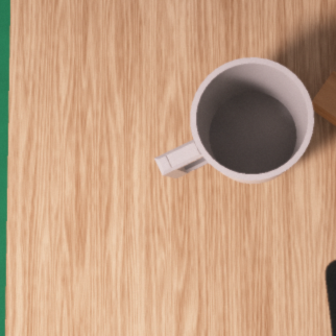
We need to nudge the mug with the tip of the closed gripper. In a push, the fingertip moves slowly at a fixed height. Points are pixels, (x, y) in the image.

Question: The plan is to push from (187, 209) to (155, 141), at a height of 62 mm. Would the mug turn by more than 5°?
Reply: Yes.
